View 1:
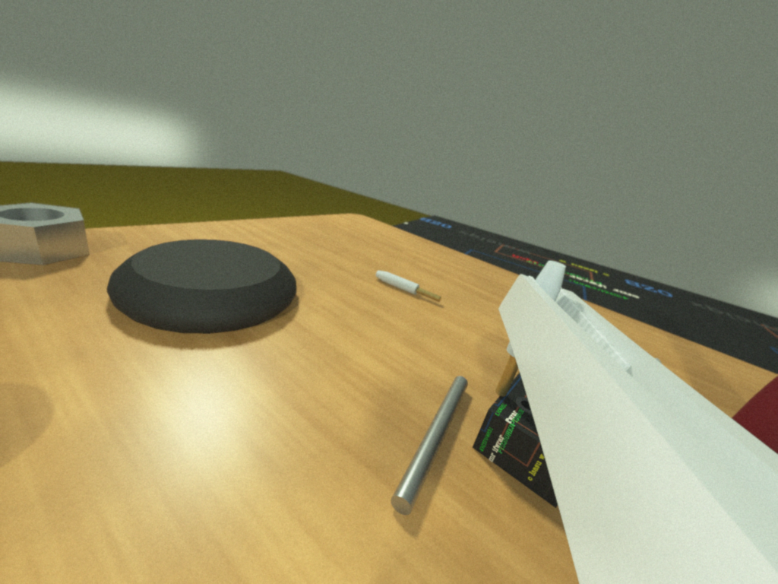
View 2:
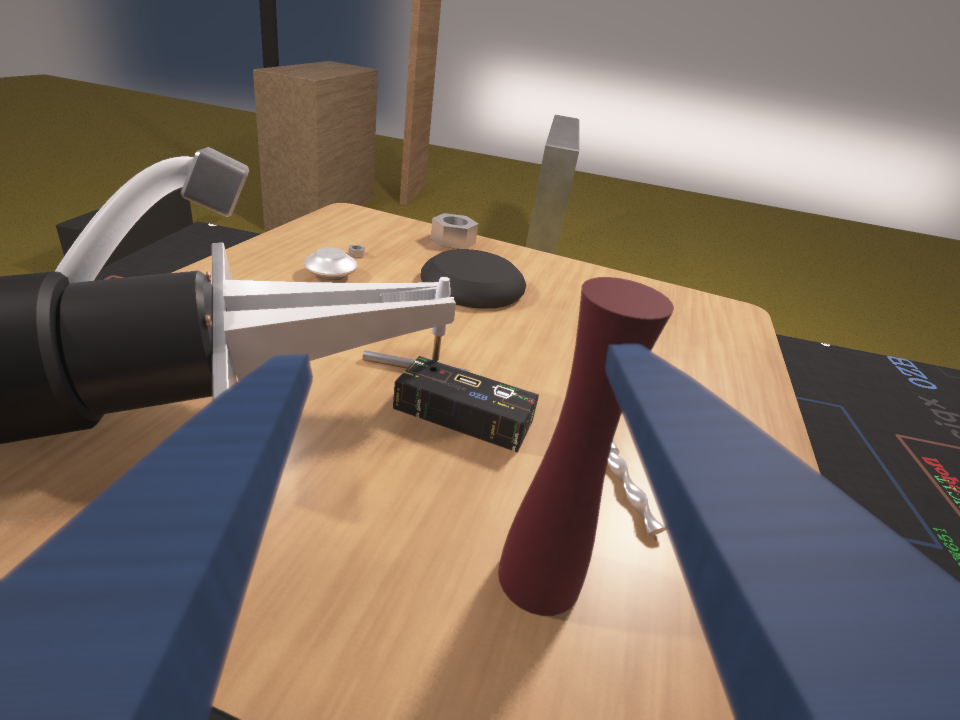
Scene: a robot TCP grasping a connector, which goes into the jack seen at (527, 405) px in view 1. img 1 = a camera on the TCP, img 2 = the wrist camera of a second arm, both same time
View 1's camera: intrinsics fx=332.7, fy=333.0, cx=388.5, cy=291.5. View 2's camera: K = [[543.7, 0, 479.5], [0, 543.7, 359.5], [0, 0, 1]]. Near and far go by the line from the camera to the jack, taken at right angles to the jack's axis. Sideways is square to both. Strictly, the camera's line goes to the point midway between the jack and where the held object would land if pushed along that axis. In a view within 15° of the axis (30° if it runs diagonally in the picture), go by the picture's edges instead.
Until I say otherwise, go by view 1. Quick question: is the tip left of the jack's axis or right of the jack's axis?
Left
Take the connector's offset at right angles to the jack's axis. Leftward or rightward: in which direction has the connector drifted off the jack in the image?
Leftward
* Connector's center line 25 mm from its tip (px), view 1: [525, 335]
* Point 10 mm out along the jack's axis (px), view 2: [435, 354]
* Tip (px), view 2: [435, 360]
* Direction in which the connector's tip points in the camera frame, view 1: [-0.20, 0.89, 0.41]
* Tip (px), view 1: [500, 393]
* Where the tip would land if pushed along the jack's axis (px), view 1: [500, 394]
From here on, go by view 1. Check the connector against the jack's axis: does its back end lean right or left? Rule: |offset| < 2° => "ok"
ok
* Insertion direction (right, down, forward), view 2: [-0.14, 0.84, 0.53]
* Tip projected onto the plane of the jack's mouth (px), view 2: [435, 360]
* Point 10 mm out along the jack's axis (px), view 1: [538, 383]
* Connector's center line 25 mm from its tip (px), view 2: [439, 321]
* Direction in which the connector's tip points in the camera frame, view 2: [-0.14, 0.84, 0.53]
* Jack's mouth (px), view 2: [433, 369]
